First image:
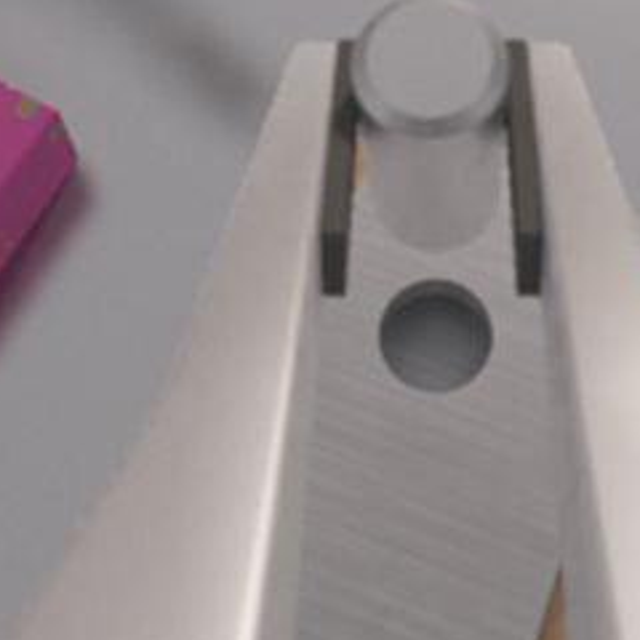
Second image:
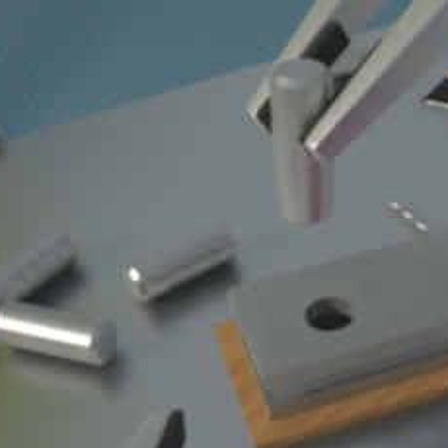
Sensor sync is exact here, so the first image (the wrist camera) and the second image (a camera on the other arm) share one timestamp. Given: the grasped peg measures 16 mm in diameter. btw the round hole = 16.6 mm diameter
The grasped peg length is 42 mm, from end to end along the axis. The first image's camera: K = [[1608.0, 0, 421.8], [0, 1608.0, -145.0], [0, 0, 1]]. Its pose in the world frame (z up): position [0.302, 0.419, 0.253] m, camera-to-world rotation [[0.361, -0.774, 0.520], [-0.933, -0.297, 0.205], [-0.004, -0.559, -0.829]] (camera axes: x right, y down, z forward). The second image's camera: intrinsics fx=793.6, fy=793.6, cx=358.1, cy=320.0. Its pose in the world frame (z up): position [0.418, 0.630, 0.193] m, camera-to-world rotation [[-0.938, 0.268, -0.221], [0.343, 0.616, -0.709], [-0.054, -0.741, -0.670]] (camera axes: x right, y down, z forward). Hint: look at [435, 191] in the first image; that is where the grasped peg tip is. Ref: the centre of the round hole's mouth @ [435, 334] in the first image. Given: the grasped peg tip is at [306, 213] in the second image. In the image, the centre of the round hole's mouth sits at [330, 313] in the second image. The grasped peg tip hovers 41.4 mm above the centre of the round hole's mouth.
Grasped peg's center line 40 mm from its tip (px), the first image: [429, 66]
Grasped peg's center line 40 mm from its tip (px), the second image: [300, 77]
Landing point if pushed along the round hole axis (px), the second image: [318, 321]
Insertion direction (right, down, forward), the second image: [0.05, 0.74, 0.67]
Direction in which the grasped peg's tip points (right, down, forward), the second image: [-0.01, 0.76, 0.65]
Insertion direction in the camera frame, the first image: [0.00, 0.56, 0.83]
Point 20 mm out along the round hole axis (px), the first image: [436, 288]
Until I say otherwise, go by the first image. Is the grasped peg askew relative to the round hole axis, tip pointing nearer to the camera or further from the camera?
Further
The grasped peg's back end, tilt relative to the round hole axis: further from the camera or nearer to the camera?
Nearer
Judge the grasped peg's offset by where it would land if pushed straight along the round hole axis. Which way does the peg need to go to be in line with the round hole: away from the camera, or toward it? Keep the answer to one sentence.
It needs to go toward the camera.
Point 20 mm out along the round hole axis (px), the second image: [325, 264]
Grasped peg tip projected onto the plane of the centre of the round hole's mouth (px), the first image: [435, 301]
